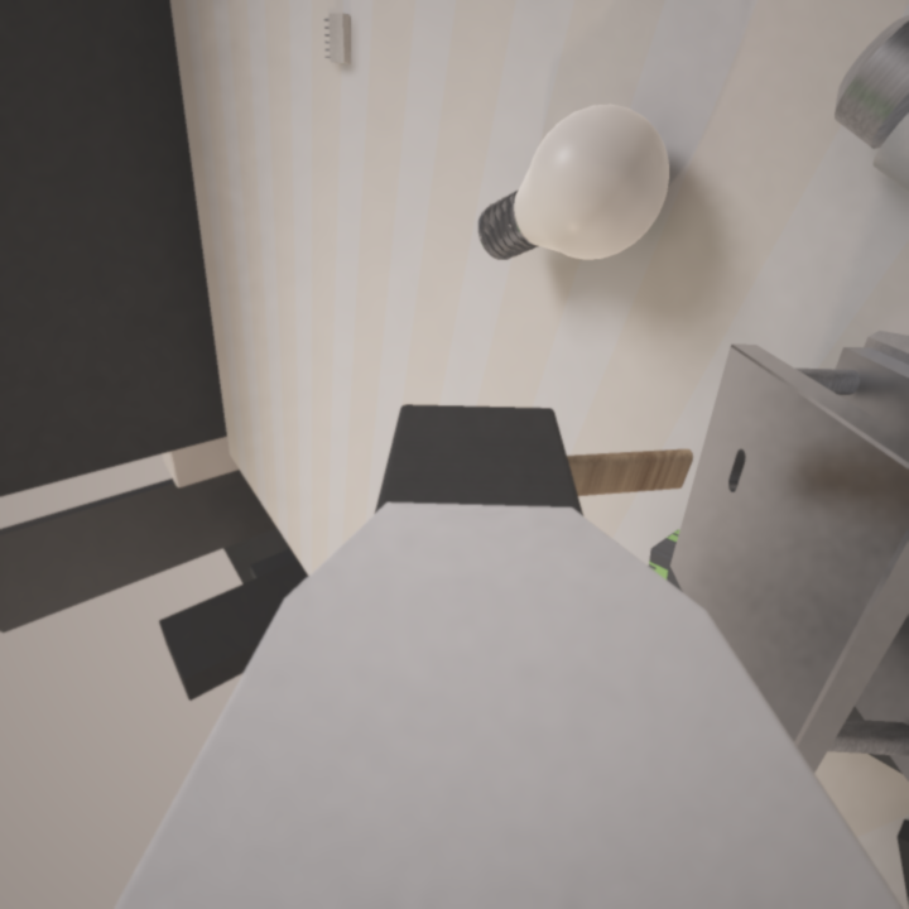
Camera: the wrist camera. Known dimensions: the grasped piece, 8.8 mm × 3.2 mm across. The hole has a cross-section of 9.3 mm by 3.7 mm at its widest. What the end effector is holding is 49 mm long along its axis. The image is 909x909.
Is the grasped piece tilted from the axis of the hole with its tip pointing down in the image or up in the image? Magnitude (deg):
up, 5 degrees

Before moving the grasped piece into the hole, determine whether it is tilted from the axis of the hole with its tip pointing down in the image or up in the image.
up

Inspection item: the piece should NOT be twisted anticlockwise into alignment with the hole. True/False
False

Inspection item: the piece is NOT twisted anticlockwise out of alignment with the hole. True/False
True

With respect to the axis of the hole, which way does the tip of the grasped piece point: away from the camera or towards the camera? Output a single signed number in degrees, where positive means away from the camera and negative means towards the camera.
15

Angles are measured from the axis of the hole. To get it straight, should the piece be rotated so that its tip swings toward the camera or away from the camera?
Toward the camera

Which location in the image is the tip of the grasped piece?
(682, 469)

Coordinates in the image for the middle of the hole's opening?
(736, 470)

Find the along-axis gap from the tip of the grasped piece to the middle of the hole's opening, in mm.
10.4 mm

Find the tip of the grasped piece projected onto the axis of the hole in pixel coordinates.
(682, 469)

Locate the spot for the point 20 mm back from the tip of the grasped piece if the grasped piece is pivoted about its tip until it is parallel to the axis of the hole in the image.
(579, 465)

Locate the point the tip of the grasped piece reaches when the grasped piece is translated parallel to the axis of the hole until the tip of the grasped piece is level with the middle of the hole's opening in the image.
(737, 470)

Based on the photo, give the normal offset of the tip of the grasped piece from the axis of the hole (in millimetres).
0.1 mm
